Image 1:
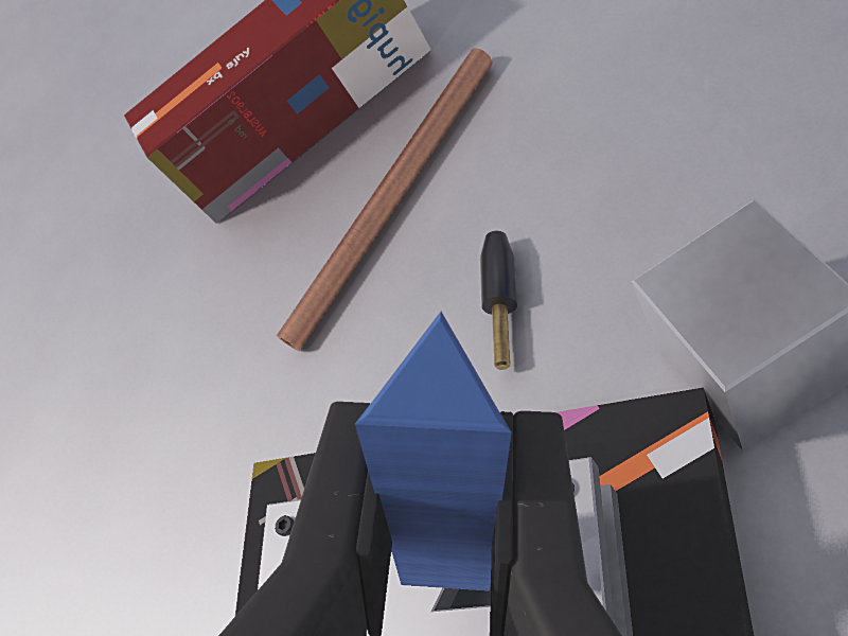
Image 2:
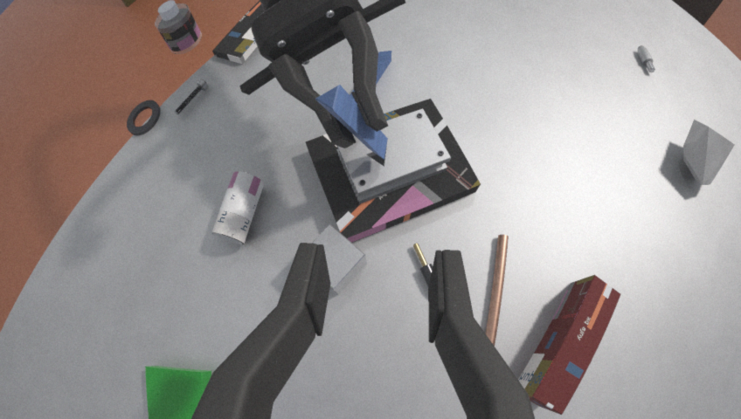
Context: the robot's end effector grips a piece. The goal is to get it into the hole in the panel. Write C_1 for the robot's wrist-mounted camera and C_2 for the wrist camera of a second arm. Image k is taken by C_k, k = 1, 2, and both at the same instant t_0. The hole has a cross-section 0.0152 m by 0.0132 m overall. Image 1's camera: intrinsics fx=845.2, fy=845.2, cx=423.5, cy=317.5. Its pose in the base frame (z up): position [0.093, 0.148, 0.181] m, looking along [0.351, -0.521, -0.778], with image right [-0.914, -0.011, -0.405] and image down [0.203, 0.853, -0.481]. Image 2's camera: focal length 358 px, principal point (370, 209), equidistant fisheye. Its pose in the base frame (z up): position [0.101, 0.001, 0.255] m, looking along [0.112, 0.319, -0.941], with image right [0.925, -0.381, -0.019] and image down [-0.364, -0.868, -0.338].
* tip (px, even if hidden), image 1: (446, 563)
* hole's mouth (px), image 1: (472, 581)
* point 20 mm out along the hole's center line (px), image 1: (427, 551)
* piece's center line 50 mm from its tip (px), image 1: (440, 464)
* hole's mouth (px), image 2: (378, 155)
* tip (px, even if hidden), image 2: (380, 149)
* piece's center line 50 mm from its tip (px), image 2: (348, 116)
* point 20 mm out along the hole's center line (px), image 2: (378, 140)
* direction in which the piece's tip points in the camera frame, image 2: [0.37, 0.21, 0.90]
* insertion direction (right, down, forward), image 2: [0.02, 0.34, 0.94]
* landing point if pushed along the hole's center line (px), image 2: (380, 156)
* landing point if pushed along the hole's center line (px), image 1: (467, 577)
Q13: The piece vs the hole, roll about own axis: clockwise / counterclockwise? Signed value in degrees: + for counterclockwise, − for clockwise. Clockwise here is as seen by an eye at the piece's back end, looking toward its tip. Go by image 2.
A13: -4
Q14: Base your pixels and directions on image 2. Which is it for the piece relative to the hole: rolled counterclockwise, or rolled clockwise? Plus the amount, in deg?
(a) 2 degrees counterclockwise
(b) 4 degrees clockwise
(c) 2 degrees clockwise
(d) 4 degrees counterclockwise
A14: b
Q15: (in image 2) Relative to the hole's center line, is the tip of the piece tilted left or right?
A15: right
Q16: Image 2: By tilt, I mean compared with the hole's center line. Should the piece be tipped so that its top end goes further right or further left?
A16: right
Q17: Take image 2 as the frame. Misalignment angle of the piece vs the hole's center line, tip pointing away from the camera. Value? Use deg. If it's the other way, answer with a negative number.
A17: 7
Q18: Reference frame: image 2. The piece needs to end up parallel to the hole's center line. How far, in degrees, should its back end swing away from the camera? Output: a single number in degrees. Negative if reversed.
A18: 7
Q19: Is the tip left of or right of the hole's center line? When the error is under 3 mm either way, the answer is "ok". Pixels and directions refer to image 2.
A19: ok
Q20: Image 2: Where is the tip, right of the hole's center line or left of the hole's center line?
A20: right
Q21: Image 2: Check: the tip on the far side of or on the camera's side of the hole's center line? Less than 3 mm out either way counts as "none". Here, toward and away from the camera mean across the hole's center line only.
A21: none
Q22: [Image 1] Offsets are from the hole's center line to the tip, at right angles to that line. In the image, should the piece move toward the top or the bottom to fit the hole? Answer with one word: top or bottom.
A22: bottom
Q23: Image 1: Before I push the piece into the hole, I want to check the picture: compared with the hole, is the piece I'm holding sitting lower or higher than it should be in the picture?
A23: higher
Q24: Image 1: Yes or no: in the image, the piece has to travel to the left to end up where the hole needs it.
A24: No
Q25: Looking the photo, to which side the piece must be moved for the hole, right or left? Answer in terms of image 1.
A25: Right
